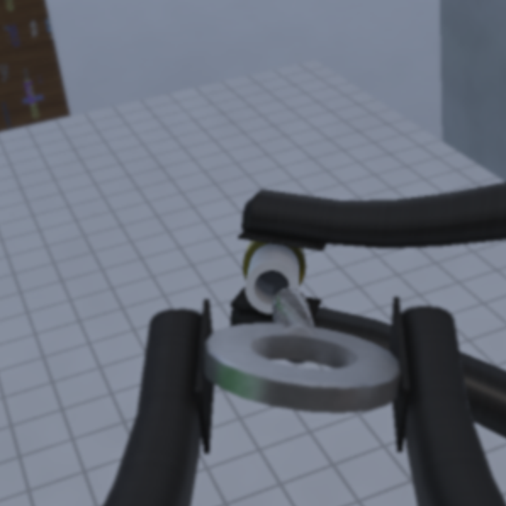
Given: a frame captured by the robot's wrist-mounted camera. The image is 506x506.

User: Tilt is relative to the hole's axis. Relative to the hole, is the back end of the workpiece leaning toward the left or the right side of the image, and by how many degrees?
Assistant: Toward the right side, 3 degrees

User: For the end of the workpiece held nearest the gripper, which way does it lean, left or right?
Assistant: right

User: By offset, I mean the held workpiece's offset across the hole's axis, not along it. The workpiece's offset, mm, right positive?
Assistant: 3.4 mm

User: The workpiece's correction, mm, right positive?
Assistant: -3.4 mm

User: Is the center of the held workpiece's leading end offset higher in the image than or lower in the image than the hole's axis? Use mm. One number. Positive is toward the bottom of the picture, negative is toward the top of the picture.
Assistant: -1.0

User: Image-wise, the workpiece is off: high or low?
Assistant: High

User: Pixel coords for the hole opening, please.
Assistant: (271, 287)

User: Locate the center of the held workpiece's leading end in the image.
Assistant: (289, 304)

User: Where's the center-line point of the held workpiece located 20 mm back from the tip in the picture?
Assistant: (296, 338)

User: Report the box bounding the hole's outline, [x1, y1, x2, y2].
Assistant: [254, 270, 289, 305]

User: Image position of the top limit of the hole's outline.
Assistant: (271, 270)

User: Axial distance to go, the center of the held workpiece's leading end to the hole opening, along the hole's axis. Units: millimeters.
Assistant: Hard to tell from nearly end-on: roughly 14 to 33 mm. A look from the side would settle it.

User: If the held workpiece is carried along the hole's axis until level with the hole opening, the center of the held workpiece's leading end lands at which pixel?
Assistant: (290, 282)

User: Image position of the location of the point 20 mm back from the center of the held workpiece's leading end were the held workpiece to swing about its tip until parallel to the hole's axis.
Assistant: (288, 338)
